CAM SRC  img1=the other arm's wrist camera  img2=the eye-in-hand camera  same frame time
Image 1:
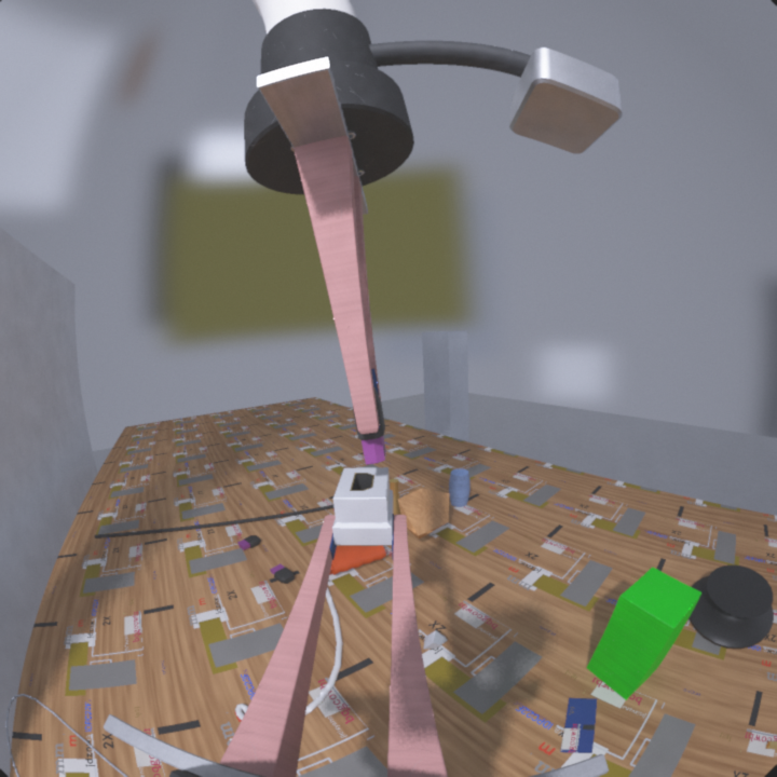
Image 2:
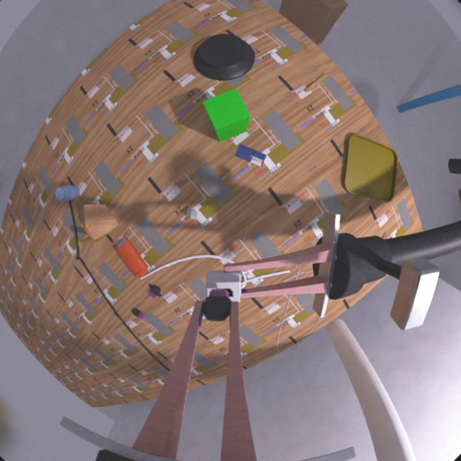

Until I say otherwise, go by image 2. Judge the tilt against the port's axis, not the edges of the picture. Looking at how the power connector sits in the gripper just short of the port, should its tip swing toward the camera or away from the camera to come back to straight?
Its tip should swing 7° away from the camera.
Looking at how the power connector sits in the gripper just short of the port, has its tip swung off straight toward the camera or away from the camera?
Its tip has swung 7° toward the camera.
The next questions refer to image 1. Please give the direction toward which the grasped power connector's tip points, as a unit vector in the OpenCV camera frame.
[0.16, 0.98, 0.12]
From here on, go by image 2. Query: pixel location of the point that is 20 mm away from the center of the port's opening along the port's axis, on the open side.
(223, 305)
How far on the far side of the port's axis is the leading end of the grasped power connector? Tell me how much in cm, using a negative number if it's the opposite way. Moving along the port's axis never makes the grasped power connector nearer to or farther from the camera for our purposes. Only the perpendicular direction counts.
-0.59
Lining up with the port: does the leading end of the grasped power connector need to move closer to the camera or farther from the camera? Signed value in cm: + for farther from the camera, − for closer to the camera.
0.59
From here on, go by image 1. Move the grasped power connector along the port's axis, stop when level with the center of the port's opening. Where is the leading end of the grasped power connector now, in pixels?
(378, 478)
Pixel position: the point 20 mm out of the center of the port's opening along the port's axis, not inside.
(359, 437)
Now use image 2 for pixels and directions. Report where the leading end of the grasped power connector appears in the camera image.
(219, 292)
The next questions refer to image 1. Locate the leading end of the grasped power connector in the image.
(376, 457)
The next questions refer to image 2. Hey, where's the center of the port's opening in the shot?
(223, 292)
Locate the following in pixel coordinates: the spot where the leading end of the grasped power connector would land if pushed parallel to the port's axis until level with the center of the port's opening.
(219, 286)
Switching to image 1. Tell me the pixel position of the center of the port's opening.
(363, 481)
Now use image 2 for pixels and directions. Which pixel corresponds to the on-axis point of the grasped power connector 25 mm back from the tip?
(216, 313)
